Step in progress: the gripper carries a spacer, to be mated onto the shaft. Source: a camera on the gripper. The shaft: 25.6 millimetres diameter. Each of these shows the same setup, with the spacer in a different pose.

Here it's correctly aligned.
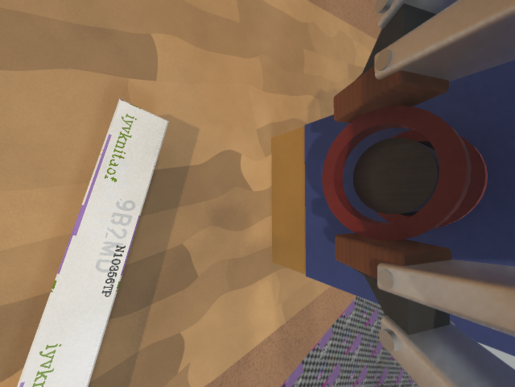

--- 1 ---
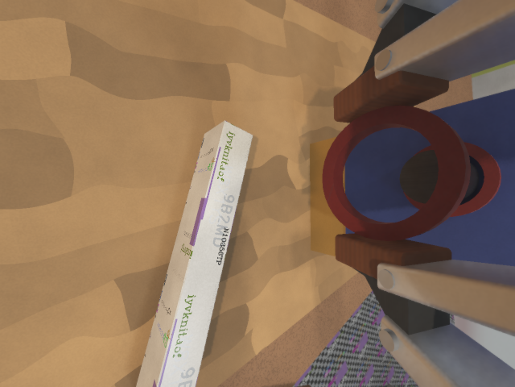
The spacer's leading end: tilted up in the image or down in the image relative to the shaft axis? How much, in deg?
0°
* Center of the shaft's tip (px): (429,177)

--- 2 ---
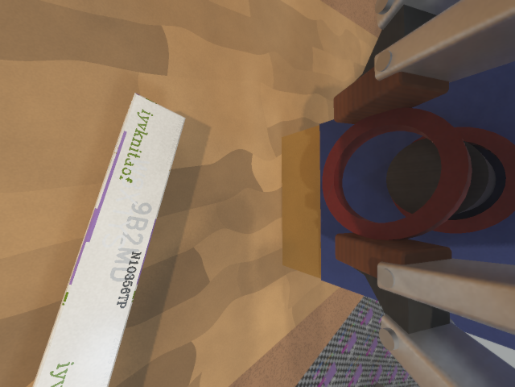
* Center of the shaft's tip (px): (429,177)

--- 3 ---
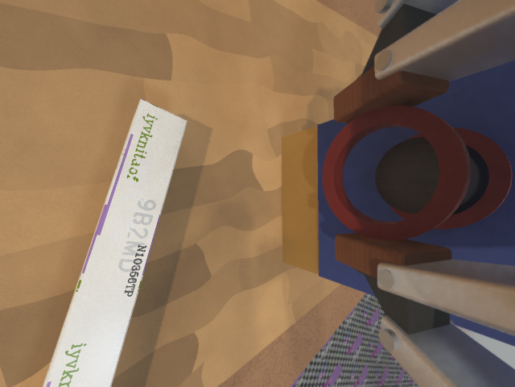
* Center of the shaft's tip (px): (414,175)

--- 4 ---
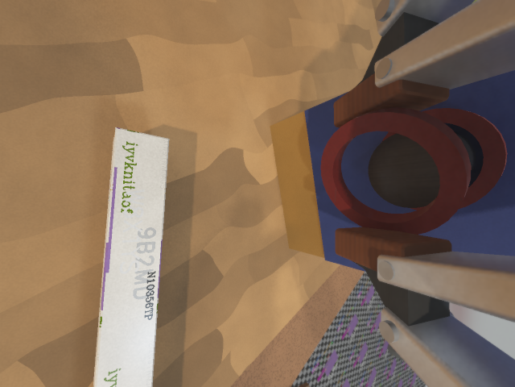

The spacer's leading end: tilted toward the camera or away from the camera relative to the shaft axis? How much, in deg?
Toward, 4°
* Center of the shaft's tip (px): (407,170)

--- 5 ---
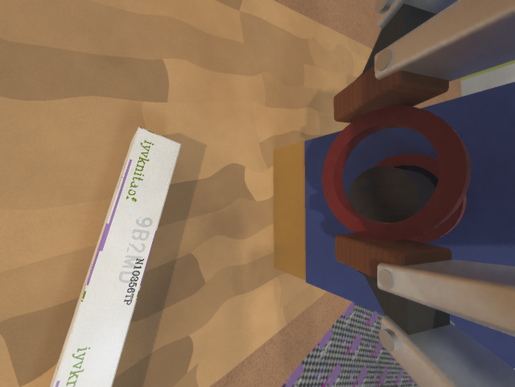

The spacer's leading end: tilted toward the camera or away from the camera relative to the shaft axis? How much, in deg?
0°
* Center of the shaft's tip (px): (379,199)

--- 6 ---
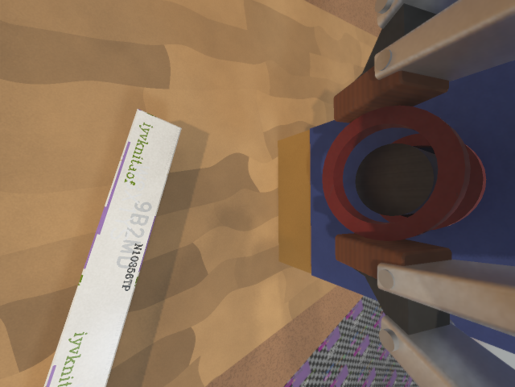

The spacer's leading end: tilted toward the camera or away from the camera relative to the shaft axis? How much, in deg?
0°
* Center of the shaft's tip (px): (389,179)
